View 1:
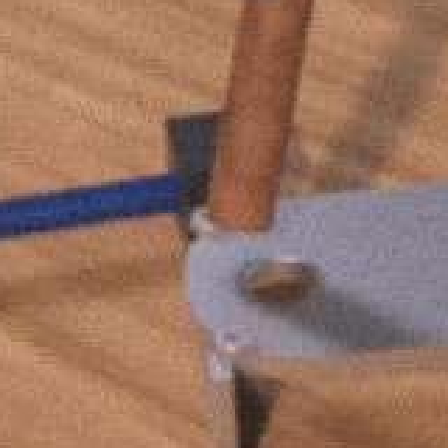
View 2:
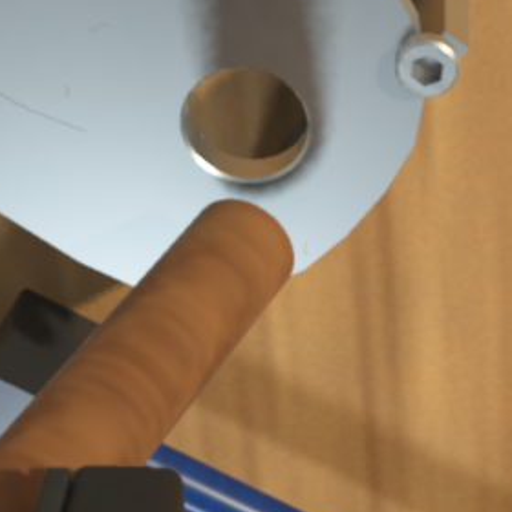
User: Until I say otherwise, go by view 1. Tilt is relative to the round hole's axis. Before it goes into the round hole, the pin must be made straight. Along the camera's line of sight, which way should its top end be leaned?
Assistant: Toward the camera

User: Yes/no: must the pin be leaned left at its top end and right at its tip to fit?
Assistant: yes

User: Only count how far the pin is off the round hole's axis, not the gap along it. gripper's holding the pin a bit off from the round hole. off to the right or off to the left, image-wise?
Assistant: to the left

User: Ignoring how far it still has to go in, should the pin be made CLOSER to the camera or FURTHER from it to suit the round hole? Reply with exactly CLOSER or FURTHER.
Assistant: CLOSER
